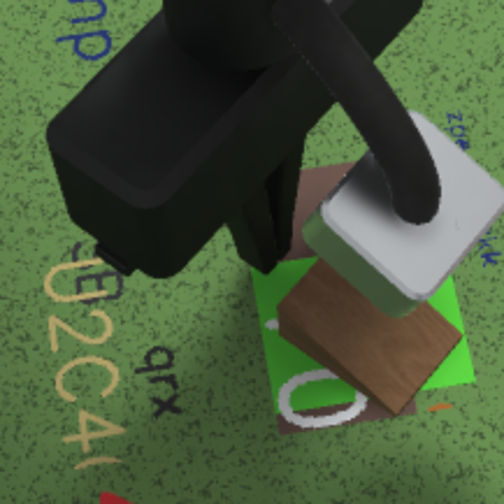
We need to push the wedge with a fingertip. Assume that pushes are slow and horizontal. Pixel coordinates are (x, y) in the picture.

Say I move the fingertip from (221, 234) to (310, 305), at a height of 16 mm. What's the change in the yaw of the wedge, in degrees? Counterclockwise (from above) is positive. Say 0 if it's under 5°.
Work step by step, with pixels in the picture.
In the picture, it goes mostly right.
The center of mass is at (355, 316). Projected to the push's height, it's at (355, 305).
The push's line passes below the center of mass.
Pushing right, below the center of mass, turns it counterclockwise.
Answer: 6
